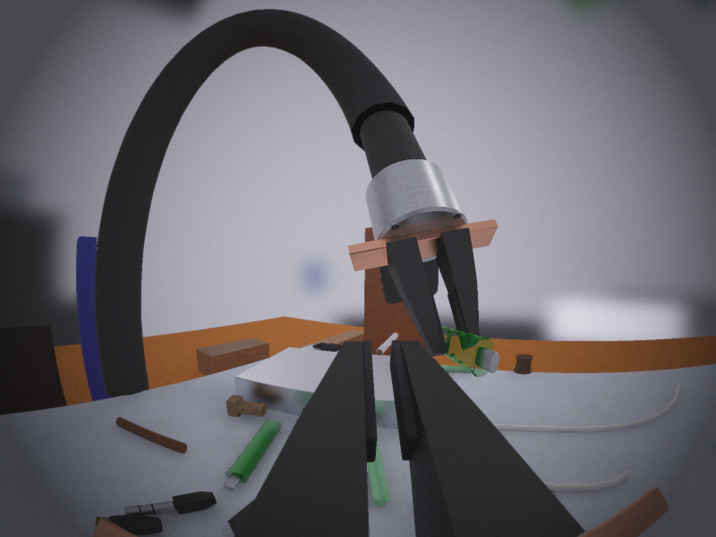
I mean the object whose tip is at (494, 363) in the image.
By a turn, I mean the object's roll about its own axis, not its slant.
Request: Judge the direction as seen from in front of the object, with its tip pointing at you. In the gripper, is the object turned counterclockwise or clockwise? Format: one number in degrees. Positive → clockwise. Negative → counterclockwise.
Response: 19

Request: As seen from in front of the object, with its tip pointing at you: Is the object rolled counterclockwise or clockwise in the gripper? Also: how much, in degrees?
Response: 19° clockwise
